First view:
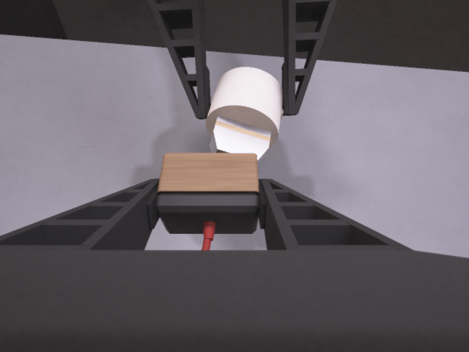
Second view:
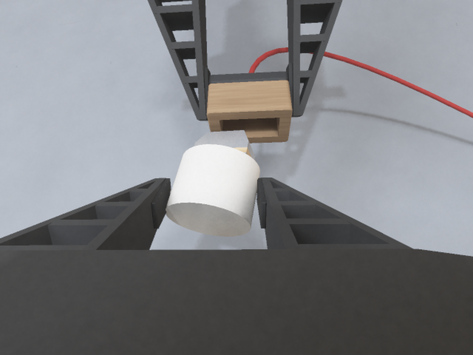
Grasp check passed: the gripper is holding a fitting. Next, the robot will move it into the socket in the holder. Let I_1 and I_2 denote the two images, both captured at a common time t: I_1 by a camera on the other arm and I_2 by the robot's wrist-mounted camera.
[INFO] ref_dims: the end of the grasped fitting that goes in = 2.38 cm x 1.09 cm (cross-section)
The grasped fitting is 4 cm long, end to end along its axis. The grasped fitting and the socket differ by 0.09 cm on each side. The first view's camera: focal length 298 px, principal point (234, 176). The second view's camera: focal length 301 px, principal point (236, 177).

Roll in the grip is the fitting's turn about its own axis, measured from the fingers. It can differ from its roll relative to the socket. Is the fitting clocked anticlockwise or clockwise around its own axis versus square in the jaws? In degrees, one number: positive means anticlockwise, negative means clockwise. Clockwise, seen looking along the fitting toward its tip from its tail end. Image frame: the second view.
17
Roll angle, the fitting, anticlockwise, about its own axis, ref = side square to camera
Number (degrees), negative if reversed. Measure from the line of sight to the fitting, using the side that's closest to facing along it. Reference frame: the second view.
27
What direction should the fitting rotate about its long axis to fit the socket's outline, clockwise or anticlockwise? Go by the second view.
clockwise
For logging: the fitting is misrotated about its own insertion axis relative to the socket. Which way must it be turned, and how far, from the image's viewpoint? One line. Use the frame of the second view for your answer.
clockwise 14 degrees
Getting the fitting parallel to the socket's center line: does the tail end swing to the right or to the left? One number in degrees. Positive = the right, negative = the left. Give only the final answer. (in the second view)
10
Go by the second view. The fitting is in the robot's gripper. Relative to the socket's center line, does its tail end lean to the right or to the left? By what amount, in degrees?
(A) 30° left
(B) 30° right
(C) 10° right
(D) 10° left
D
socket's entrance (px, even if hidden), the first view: (212, 169)
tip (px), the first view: (235, 159)
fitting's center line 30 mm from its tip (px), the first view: (246, 108)
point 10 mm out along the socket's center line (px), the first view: (212, 149)
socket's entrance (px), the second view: (249, 128)
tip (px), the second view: (228, 136)
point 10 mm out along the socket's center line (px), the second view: (250, 146)
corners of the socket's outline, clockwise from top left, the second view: (219, 120), (279, 117), (278, 136), (222, 138)
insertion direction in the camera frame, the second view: [0.00, -0.86, 0.50]
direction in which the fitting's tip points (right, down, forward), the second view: [0.18, -0.85, 0.49]
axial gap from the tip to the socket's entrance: 4.4 mm
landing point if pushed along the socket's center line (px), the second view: (228, 128)
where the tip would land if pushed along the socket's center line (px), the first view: (235, 168)
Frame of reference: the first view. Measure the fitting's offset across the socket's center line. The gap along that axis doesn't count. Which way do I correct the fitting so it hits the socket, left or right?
left
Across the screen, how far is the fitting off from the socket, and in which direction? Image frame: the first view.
9.4 mm to the right
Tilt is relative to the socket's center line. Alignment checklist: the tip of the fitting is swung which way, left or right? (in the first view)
left
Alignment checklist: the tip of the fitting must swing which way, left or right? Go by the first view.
right
